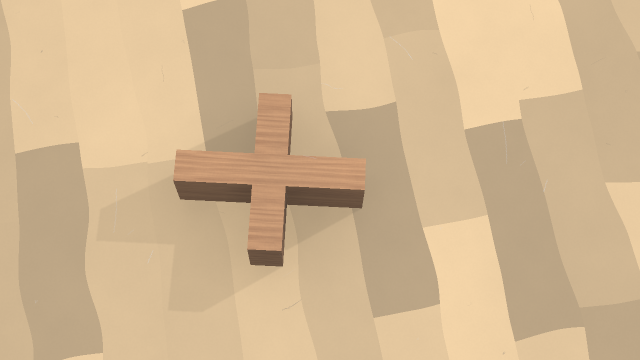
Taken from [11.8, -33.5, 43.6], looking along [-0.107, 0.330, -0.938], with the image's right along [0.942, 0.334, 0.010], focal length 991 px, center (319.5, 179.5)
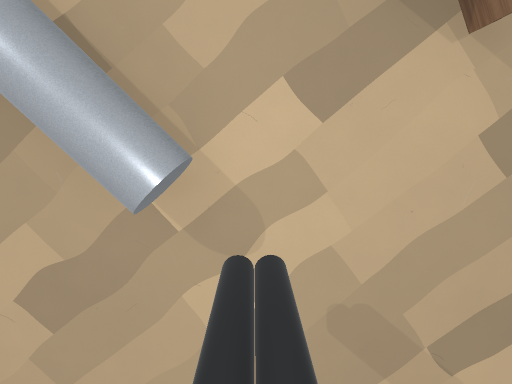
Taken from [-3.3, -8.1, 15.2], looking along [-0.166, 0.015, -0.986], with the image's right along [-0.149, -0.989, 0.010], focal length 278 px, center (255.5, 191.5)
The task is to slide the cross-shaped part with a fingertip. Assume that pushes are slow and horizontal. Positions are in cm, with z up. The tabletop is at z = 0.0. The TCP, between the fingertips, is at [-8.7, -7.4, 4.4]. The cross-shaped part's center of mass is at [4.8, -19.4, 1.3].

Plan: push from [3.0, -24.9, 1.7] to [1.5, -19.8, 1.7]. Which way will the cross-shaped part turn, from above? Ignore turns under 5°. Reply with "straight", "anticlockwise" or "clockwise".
clockwise
